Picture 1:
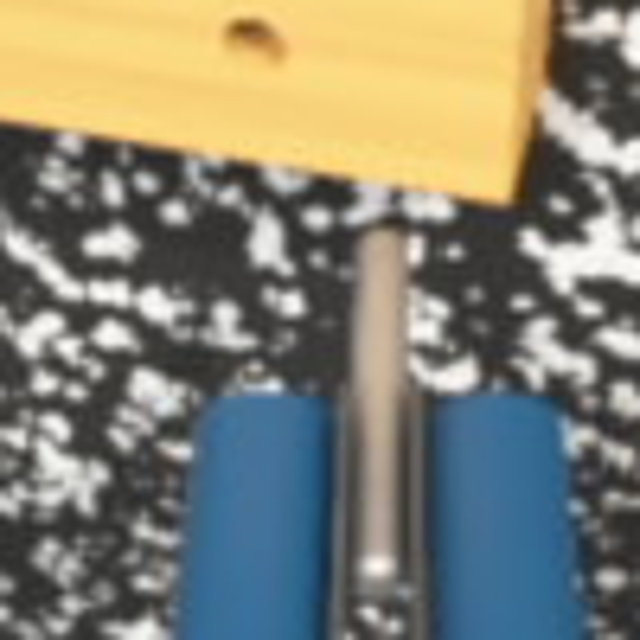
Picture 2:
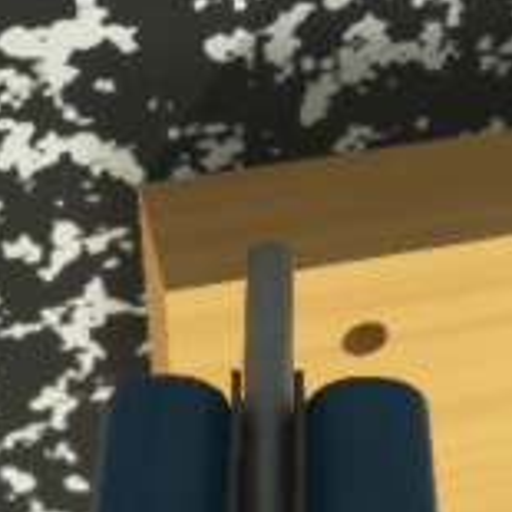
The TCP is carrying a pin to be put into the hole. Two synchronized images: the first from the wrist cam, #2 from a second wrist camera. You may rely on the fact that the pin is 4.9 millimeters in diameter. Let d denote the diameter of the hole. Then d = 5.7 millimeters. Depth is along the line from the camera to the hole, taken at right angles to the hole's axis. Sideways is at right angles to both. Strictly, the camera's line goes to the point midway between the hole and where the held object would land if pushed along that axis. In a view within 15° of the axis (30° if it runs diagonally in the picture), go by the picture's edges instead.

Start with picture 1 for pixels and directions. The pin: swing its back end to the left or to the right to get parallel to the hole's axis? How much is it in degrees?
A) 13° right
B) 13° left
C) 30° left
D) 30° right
B

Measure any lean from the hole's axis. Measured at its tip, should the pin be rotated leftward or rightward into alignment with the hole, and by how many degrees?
Rightward, 13°

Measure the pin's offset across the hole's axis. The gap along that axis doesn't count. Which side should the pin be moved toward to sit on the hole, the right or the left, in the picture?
left

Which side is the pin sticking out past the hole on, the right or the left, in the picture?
right

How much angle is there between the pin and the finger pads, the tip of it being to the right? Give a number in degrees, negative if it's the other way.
0

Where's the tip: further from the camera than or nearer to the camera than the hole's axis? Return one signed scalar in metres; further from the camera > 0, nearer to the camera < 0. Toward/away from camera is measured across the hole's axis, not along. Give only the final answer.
+0.0138

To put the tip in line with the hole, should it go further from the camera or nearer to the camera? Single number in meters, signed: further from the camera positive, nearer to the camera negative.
-0.0138
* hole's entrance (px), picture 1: [254, 46]
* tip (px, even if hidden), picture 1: [382, 243]
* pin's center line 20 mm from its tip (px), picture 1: [380, 412]
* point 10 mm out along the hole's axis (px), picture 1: [218, 117]
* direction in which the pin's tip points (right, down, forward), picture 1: [-0.02, -0.67, 0.74]
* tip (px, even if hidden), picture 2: [269, 252]
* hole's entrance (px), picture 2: [365, 339]
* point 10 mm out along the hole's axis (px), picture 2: [389, 404]
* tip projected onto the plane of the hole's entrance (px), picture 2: [265, 239]
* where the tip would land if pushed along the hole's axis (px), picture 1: [387, 229]
